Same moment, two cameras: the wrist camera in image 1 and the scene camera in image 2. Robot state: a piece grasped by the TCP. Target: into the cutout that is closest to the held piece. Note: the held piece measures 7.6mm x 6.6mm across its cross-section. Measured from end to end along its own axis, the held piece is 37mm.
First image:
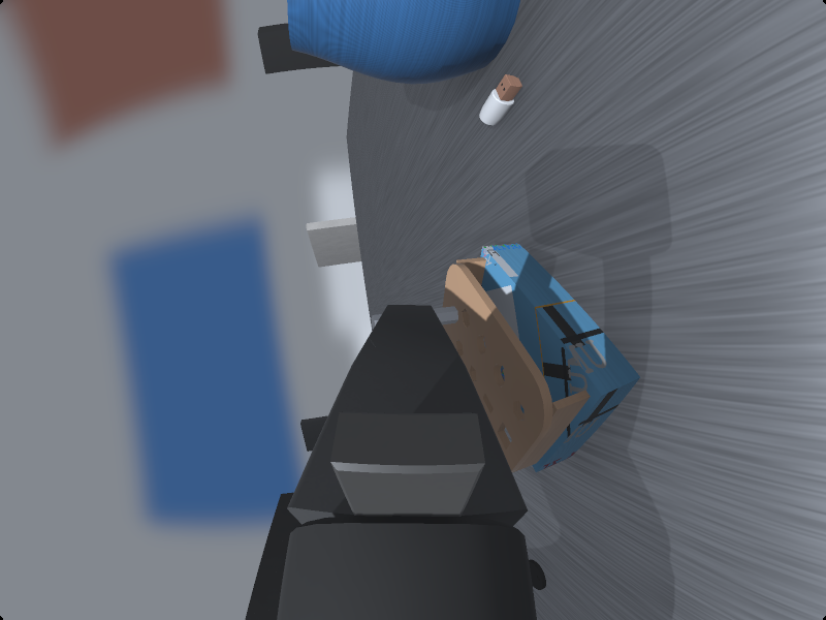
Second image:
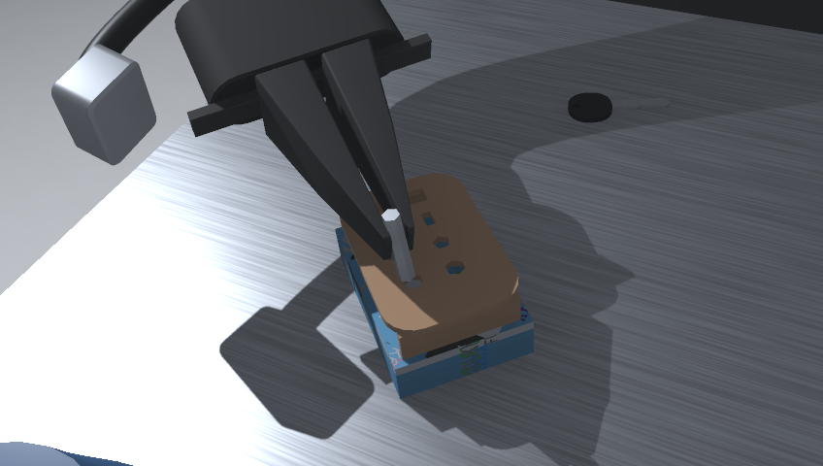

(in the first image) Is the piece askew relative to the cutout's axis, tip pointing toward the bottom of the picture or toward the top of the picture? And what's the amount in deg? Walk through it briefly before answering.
Tip at [454, 314]
30 mm back along its center line: [389, 322]
If it were straight, that would be at [388, 325]
The difference has a component of 2.9 px toward the top of the picture
At about 2.39 px/mm, that's 2.9 / 2.39 = 1.2 mm
Its back end leans asin(1.2 / 30) = 2° that way, so its tip points toward the bottom of the picture
Answer: 2 degrees down
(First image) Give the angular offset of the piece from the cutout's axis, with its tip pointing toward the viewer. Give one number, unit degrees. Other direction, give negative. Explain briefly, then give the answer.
If it were straight, the piece would be seen about 69° from end-on
It's seen about 65° from end-on
Its back end leans 69 - 65 = 4° toward the viewer, so its tip points away from the viewer
Answer: -4
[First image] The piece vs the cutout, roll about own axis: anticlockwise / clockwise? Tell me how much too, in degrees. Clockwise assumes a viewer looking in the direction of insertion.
5 degrees anticlockwise
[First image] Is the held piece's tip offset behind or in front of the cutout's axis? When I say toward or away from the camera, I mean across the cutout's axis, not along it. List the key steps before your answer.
The first image: tip at [454, 314], cutout at [465, 318]
The second image: tip at [406, 275], cutout at [413, 281]
Let g be the gap along the axis, d the offset away from the first image's camera, and s the offset downward in the first image
s ≈ -2.4 mm
In the first image it looks 4.4 mm out along the axis: 0.92 g + 0.38 d = 4.4
In the second image it looks -2.4 mm across the axis (right is positive): 0.85 d + 0.52 s = -2.4
Solving: g = 5.3 mm, d = -1.4 mm
Answer: In front
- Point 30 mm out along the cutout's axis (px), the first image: [401, 329]
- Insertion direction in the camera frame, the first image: [0.96, -0.15, 0.23]
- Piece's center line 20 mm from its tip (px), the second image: [398, 243]
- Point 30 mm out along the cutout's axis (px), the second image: [406, 232]
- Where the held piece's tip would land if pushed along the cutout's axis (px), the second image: [408, 284]
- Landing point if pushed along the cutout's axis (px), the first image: [465, 312]
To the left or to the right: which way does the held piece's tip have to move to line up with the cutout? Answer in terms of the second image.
Right
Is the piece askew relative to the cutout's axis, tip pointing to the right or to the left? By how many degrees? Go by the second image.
5 degrees right
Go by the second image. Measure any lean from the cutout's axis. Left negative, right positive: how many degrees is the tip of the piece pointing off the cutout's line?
5°
